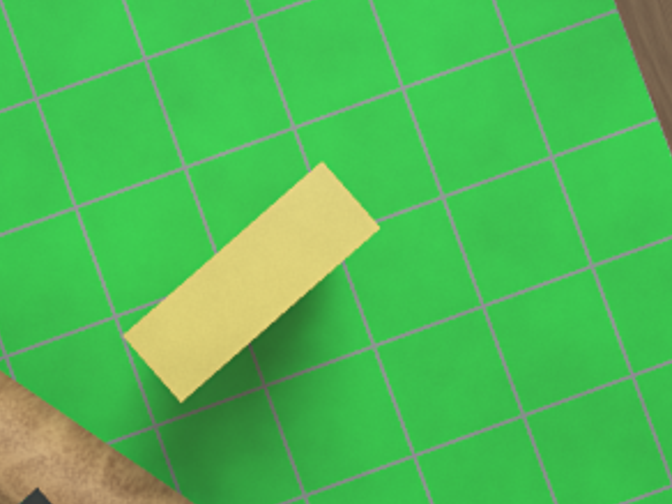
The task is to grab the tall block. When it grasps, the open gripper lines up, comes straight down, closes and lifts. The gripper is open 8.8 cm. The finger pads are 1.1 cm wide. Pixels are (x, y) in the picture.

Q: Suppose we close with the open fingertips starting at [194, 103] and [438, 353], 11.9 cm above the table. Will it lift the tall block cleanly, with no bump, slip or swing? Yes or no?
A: No
